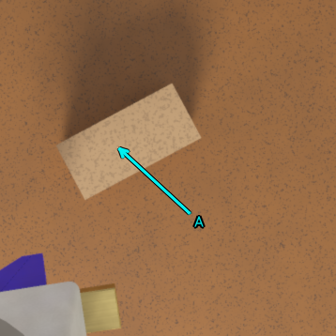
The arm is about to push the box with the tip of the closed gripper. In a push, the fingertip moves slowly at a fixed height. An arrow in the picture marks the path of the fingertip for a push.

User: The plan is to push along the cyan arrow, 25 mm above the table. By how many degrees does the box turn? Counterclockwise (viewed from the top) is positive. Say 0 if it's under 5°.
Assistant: -20
